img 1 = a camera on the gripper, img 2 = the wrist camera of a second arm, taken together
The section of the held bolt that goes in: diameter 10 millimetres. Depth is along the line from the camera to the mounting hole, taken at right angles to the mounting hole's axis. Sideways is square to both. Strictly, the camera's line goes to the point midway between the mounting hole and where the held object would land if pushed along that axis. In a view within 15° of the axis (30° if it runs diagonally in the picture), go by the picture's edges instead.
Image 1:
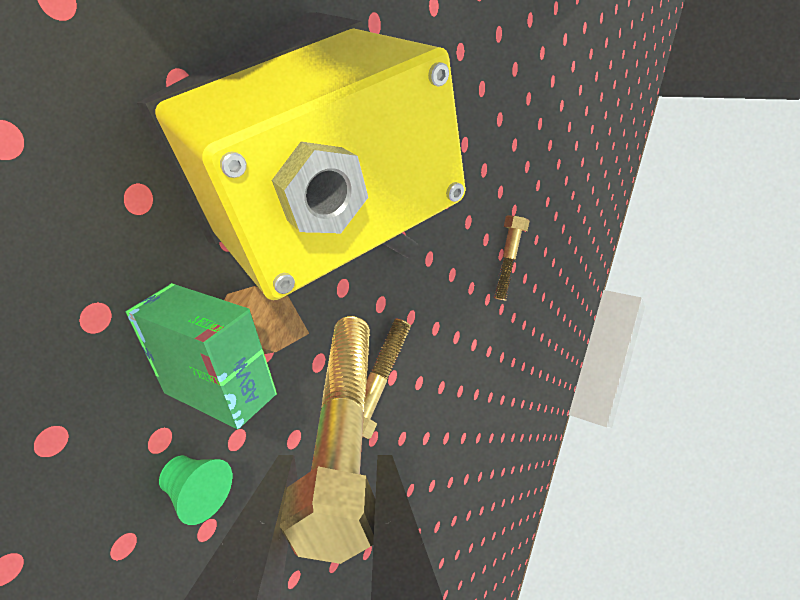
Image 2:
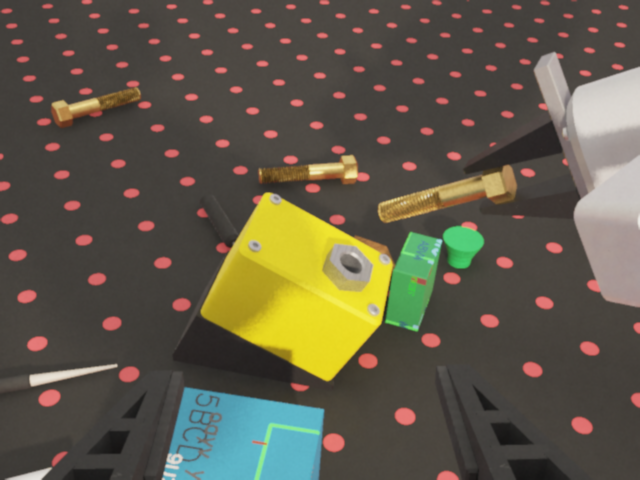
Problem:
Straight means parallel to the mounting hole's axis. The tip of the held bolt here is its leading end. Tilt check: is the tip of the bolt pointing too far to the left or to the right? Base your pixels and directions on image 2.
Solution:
left

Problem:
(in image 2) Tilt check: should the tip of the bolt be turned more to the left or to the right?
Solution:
right

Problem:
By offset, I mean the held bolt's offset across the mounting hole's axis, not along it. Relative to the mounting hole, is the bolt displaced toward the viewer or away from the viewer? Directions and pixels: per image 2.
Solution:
Away from the viewer

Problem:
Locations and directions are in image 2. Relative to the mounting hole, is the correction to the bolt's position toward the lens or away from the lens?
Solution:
Toward the lens

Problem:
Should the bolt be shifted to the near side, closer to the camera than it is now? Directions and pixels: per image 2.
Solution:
Yes
